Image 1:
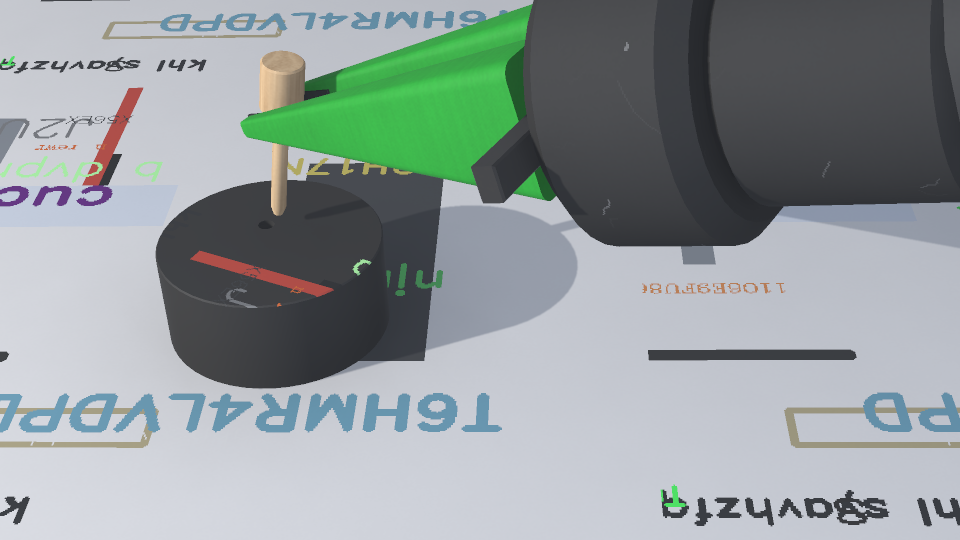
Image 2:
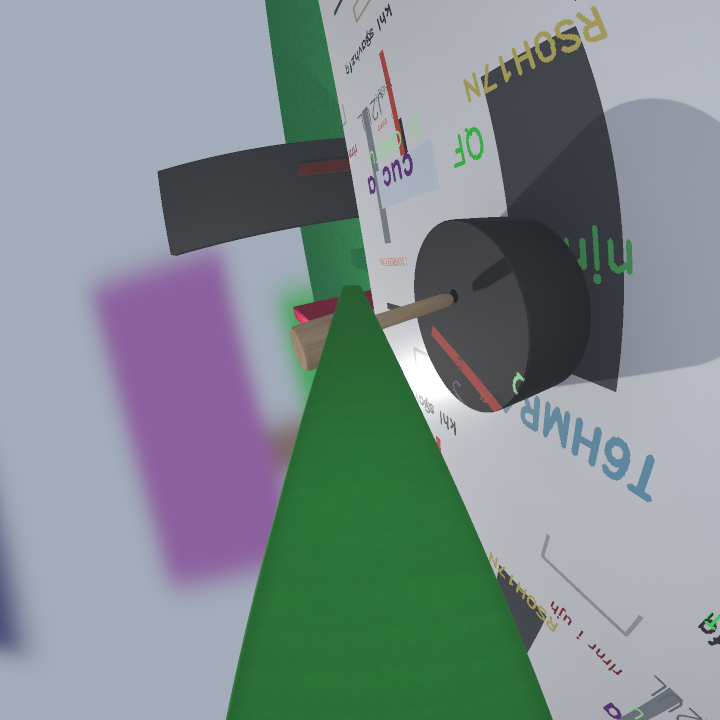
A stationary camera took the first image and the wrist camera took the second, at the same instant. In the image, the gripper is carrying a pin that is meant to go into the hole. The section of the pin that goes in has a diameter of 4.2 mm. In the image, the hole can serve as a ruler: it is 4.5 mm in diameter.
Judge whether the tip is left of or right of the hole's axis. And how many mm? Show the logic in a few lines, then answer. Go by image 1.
Tip at (278, 212), hole at (266, 224)
Gap along the axis ≈ 3.8 mm
Pushed straight in, it lands at (279, 224)
Its miss has a component of 13.6 px right
Scale that way ≈ 3.65 px/mm
Offset = 13.6 / 3.65 = 3.7 mm
Final answer: Right, 3.7 mm
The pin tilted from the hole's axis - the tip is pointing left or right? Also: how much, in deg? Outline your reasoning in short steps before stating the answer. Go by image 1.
Tip at (278, 212)
30 mm back along its center line: (281, 121)
If it were straight, that would be at (265, 117)
The difference has a component of 14.5 px right
At about 3.84 px/mm, that's 14.5 / 3.84 = 3.8 mm
Its rear end leans asin(3.8 / 30) = 7° that way, so its tip points left
Final answer: Left, 7°
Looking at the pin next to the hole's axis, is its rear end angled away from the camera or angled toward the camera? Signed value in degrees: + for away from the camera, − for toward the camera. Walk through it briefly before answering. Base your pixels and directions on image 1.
Tip at (278, 212)
30 mm back along its center line: (281, 121)
If it were straight, that would be at (265, 117)
The difference has a component of 4.4 px toward the camera
At about 1.85 px/mm, that's 4.4 / 1.85 = 2.4 mm
Its rear end leans asin(2.4 / 30) = 5° that way, so its tip points away from the camera
Final answer: -5
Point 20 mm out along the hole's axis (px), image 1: (257, 162)
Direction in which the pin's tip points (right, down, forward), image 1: [-0.11, 0.78, 0.62]
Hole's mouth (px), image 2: (454, 296)
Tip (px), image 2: (450, 298)
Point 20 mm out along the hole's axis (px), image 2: (397, 308)
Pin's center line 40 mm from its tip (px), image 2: (328, 339)
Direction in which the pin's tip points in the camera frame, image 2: [0.87, -0.33, 0.36]
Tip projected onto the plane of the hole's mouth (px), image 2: (460, 296)
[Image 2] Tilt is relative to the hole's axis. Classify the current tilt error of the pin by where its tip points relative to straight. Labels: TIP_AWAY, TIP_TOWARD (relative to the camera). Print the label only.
TIP_AWAY
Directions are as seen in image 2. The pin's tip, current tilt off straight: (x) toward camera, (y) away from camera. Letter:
y
